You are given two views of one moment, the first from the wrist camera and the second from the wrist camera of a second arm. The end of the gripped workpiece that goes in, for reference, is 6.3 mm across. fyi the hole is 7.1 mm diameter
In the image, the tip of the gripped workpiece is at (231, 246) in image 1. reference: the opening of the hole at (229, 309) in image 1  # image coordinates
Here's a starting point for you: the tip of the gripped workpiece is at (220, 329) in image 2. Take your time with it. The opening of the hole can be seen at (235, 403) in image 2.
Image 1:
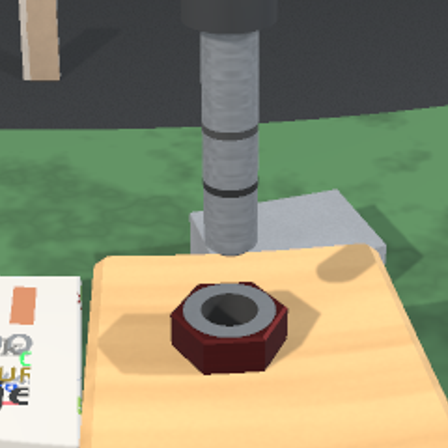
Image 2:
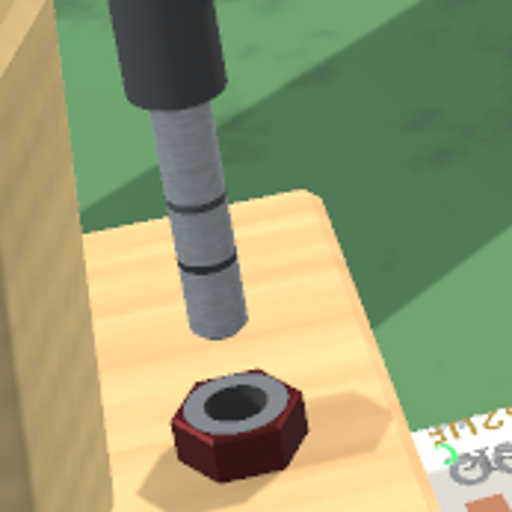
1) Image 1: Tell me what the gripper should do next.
It's lined up and straight, so slide it straight in.
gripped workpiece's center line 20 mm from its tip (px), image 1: (229, 101)
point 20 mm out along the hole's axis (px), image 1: (229, 177)
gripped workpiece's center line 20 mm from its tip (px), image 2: (191, 170)
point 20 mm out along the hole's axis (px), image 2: (206, 250)
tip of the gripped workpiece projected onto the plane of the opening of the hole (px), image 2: (234, 404)
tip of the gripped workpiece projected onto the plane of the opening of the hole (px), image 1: (230, 309)
